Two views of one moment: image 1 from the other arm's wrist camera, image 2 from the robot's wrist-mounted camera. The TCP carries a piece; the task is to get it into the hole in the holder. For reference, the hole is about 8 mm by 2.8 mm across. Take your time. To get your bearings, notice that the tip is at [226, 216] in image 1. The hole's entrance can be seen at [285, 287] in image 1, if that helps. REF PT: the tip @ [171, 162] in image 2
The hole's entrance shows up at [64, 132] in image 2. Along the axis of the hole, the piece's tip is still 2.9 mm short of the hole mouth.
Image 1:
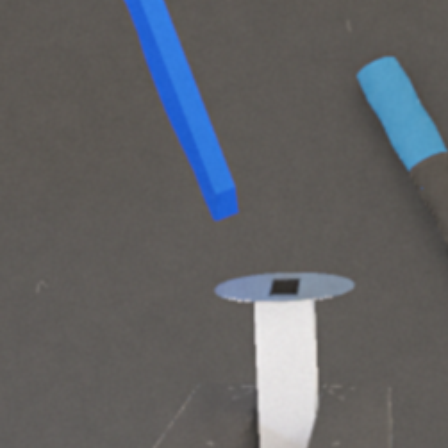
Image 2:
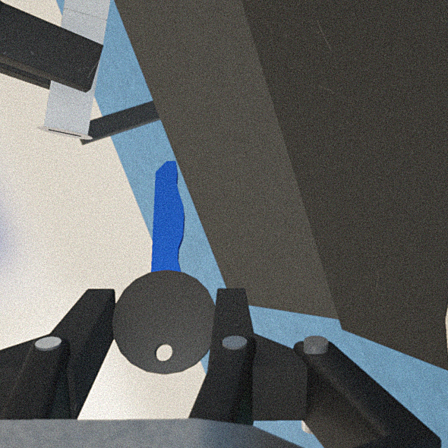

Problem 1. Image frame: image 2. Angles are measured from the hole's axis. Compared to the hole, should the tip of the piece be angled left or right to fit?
Right.

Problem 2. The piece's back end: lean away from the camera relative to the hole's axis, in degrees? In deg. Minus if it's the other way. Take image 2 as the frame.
-18

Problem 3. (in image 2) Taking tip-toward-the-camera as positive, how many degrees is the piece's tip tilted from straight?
-18 degrees

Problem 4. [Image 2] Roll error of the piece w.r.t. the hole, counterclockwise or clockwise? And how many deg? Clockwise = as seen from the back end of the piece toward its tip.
Counterclockwise, 22 deg

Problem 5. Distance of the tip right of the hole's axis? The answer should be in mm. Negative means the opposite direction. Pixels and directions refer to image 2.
27
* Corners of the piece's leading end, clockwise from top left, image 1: [214, 220], [232, 212], [238, 212], [219, 219]
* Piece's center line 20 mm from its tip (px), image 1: [161, 50]
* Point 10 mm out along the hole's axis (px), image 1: [281, 186]
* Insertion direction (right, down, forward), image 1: [0.01, 0.98, 0.18]
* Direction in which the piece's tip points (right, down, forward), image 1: [0.33, 0.93, 0.16]
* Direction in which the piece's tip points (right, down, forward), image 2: [-0.01, -0.95, 0.31]
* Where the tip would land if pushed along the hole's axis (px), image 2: [173, 151]
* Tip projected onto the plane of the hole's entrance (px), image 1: [227, 241]

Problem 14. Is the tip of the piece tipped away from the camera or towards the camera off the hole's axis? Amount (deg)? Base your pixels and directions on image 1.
Towards, 4 deg

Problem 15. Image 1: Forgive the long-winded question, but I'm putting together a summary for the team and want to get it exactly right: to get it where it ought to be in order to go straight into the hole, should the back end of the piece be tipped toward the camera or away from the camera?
Toward

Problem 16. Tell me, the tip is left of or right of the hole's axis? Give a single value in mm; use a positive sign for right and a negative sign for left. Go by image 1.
-6
